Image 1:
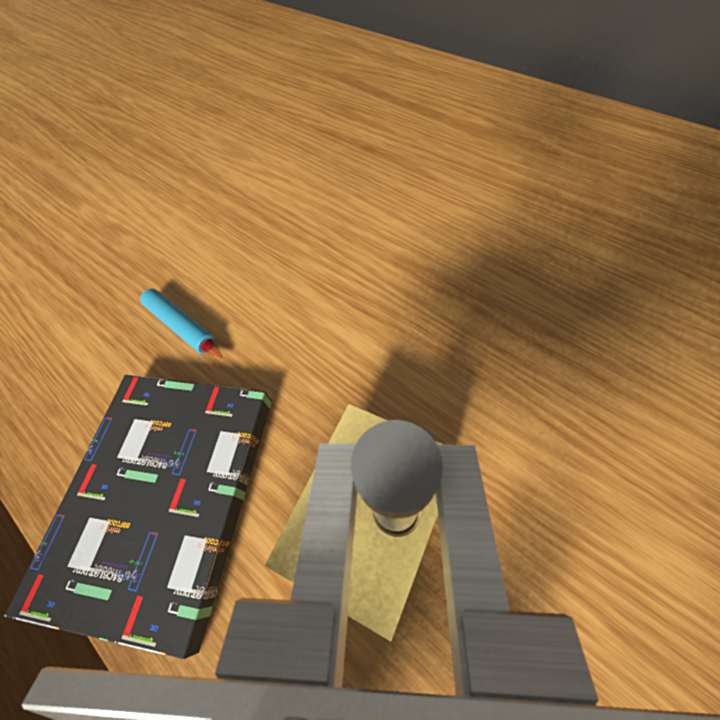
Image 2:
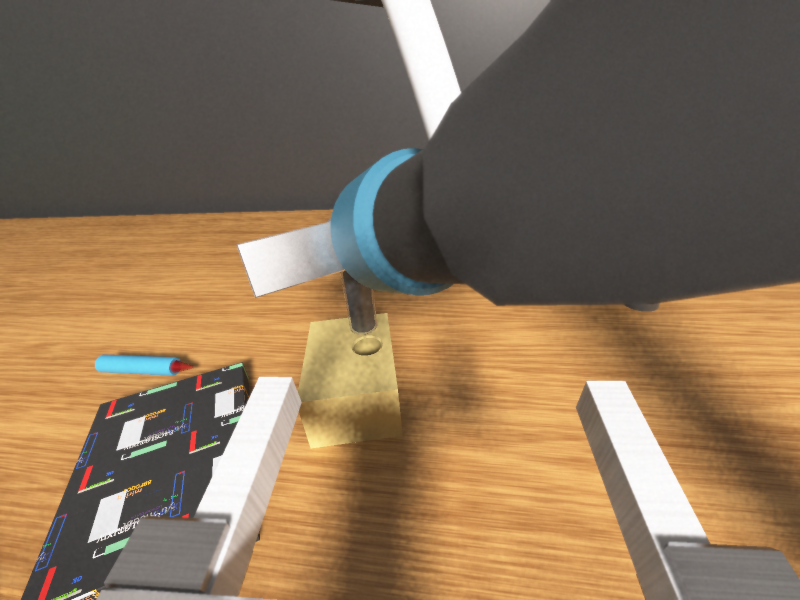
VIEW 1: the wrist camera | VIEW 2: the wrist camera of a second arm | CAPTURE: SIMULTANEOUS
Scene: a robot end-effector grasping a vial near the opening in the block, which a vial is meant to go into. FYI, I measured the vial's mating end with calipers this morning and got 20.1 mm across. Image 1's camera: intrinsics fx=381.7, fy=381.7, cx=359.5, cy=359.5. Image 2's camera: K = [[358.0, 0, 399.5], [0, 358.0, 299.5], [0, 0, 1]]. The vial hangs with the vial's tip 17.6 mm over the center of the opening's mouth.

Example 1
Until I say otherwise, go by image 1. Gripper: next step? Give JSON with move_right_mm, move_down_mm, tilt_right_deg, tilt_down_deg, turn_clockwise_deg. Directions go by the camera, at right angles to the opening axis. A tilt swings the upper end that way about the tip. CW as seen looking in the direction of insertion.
{"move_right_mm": 0.6, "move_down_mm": -0.6, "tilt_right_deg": 0, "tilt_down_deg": 0, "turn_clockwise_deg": 0}

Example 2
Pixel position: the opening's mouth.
(396, 510)

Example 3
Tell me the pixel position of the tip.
(395, 506)

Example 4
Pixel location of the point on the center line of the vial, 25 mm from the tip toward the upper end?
(395, 498)

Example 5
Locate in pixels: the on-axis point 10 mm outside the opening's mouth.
(396, 507)

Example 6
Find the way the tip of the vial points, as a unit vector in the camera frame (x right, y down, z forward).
[0.08, 0.48, 0.88]

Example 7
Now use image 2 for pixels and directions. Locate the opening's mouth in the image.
(367, 345)

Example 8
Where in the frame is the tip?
(363, 327)

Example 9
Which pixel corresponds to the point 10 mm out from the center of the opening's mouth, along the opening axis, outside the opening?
(365, 334)

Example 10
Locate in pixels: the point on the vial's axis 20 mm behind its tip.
(360, 304)

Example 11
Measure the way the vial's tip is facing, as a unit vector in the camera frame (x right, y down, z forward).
[0.07, 0.85, 0.53]

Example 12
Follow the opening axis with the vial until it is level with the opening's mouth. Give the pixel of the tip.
(366, 345)

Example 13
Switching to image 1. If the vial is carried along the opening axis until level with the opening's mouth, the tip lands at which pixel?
(395, 511)
